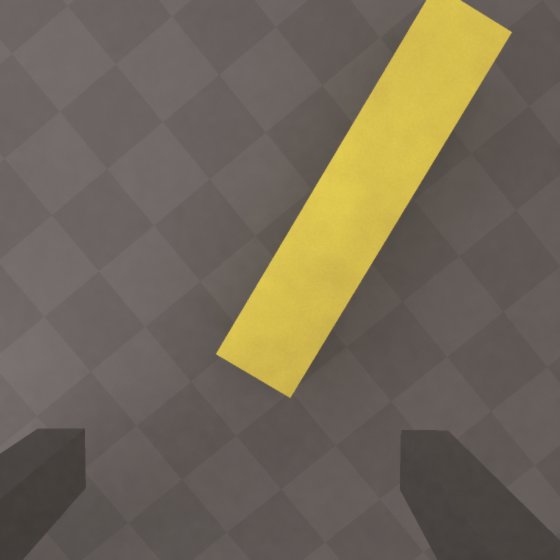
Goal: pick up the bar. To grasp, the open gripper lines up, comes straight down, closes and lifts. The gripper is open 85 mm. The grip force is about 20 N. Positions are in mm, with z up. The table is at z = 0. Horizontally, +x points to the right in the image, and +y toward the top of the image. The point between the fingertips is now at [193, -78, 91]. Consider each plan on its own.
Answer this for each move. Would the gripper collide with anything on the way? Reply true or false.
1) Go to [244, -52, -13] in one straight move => true
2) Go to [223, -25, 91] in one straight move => false
